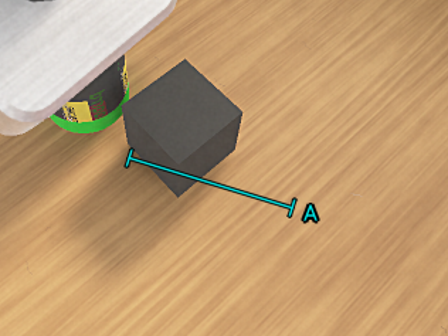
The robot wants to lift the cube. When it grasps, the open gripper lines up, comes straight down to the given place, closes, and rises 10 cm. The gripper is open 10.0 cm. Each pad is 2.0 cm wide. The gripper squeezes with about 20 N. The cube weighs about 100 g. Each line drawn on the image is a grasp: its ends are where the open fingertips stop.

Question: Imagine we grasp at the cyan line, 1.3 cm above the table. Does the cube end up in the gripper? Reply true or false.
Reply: false
